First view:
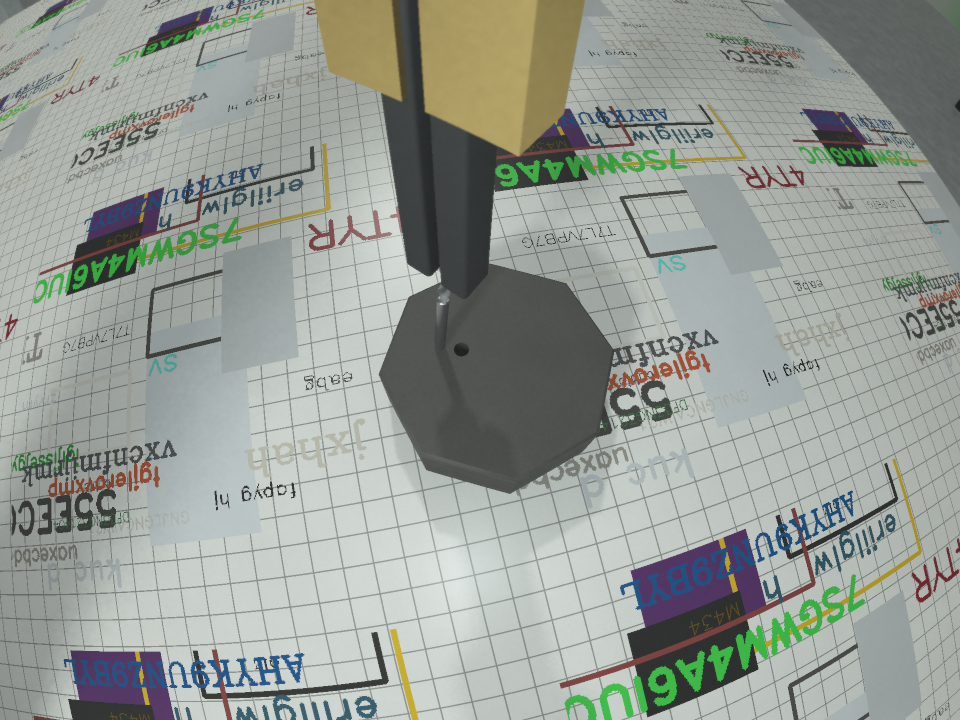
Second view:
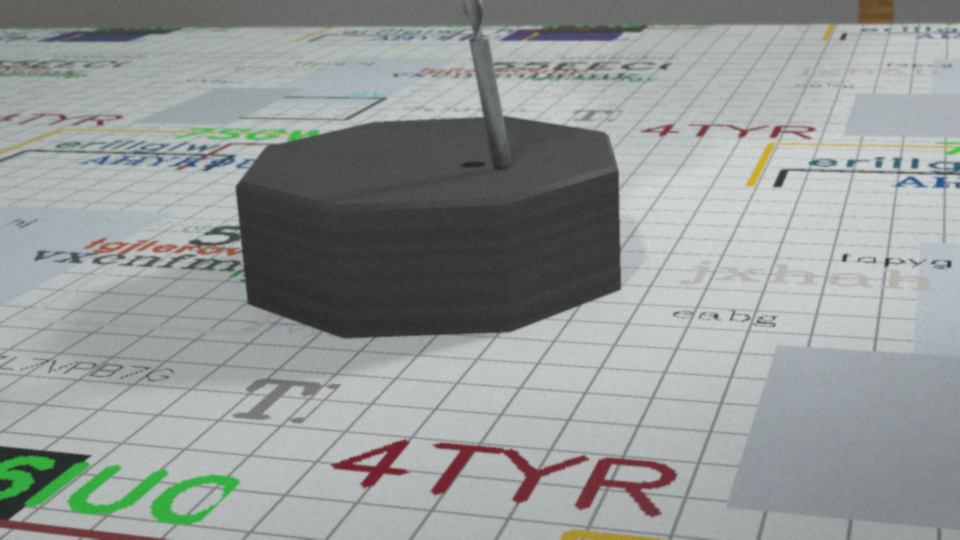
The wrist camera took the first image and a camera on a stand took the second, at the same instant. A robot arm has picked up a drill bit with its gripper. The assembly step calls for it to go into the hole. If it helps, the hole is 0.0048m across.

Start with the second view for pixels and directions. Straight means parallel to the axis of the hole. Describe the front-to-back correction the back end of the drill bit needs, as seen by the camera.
Leaning away from the camera
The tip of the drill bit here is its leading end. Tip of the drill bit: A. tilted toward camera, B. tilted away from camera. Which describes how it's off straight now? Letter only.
B
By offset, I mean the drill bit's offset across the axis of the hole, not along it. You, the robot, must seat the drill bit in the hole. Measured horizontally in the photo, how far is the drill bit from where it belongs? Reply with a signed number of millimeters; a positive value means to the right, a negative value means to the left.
+6 mm
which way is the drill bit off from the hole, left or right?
right
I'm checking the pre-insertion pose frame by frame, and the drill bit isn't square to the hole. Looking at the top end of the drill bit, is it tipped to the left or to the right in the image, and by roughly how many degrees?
To the left, about 8°
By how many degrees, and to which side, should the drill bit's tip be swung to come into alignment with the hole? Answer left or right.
8 degrees, left
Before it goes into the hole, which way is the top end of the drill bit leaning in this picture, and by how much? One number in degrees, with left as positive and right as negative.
8°
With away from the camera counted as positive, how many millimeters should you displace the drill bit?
4 mm
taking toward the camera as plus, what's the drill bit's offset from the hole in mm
+4 mm
